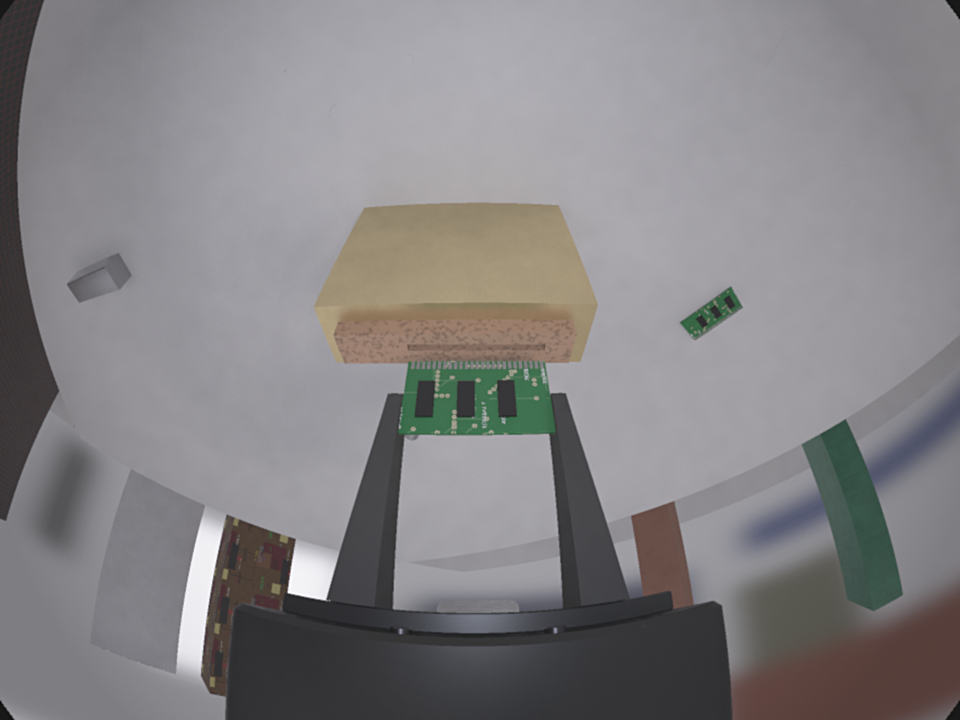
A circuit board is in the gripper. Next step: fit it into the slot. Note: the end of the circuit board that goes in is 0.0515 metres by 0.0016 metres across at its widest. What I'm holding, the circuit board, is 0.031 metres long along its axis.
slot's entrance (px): (476, 347)
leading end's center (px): (476, 362)
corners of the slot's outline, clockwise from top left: (407, 345), (545, 344), (544, 350), (408, 351)
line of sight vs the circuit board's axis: 50°
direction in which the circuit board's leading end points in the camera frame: [-0.01, -0.76, 0.65]
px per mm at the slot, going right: 2.6
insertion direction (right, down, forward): [-0.01, -0.76, 0.65]
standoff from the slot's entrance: 6.4 mm
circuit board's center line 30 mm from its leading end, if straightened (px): (476, 432)
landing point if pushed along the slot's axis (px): (476, 349)
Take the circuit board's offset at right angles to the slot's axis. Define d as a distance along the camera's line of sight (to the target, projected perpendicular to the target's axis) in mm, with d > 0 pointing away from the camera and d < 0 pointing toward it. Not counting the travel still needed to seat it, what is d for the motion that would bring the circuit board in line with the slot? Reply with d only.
-0.9
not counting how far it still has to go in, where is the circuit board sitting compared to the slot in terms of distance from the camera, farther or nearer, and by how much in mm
farther, 0.9 mm
